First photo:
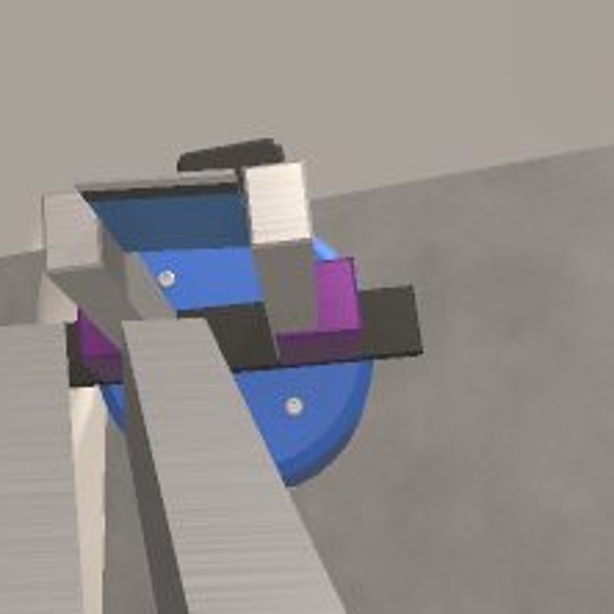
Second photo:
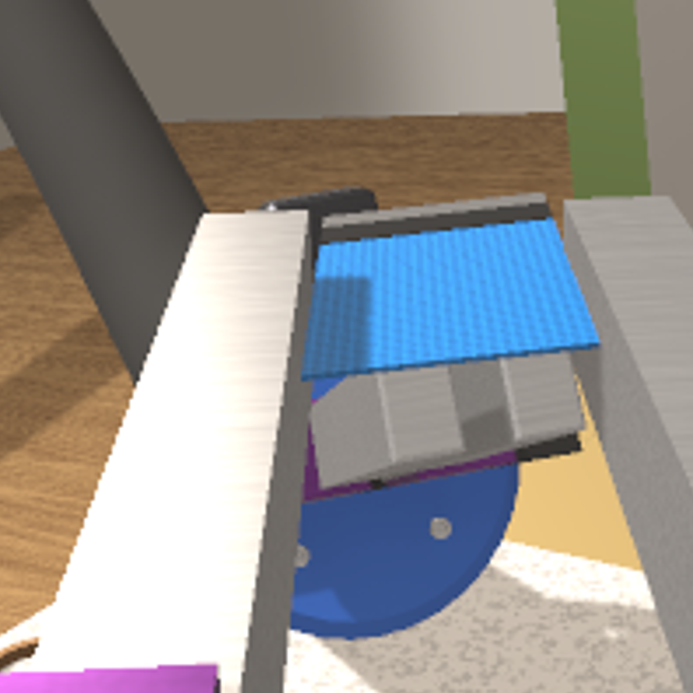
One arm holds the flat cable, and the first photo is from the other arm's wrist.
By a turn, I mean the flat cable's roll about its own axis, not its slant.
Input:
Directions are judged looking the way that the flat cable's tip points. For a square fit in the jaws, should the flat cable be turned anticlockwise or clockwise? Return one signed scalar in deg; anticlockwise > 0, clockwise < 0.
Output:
-5

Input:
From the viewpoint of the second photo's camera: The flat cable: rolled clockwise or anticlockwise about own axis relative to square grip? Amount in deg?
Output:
anticlockwise, 5°

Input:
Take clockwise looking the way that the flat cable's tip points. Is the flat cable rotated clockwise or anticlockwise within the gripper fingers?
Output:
anticlockwise

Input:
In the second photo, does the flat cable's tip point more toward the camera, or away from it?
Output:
away

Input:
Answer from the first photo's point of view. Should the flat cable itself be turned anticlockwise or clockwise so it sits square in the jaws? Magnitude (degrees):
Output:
anticlockwise, 5°

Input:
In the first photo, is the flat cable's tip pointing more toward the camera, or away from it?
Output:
toward
